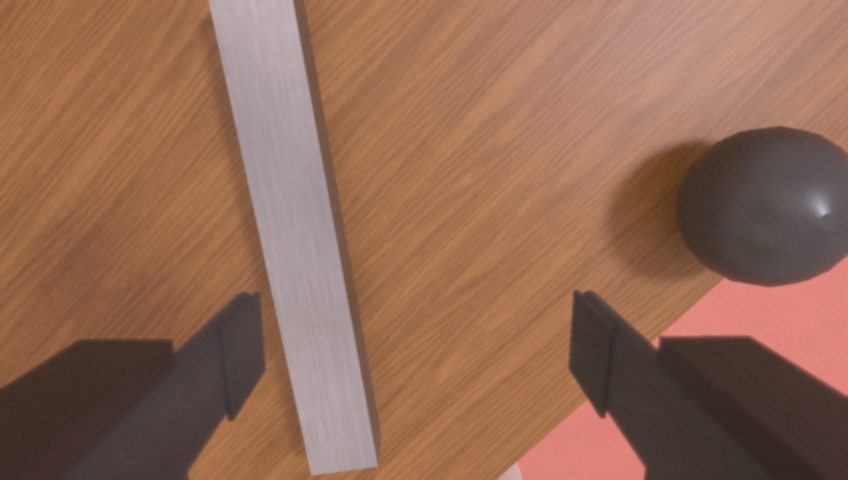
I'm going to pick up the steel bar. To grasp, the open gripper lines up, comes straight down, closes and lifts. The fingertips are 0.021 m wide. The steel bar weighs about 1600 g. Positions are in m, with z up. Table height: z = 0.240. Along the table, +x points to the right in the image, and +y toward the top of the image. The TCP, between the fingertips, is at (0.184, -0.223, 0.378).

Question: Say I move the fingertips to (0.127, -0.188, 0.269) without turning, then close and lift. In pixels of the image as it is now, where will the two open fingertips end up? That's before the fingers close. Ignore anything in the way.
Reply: (201, 159) and (372, 159)

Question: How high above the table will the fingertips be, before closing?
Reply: 0.029 m

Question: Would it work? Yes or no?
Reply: No
